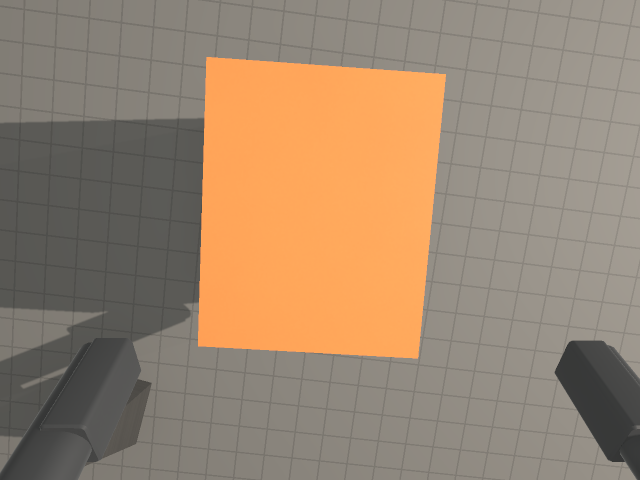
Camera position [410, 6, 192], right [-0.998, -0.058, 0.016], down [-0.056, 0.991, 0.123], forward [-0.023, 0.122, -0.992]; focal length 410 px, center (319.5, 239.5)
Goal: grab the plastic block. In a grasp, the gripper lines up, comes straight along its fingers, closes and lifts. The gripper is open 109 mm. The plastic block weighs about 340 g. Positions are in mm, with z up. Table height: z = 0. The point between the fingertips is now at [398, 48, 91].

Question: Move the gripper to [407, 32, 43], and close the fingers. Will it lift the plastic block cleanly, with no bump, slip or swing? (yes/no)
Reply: yes

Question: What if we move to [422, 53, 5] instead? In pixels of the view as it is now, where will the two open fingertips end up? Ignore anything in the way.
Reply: [164, 289] and [399, 290]

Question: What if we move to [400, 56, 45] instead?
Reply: [186, 323] and [480, 325]

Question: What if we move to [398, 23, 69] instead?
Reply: [170, 245] and [529, 248]
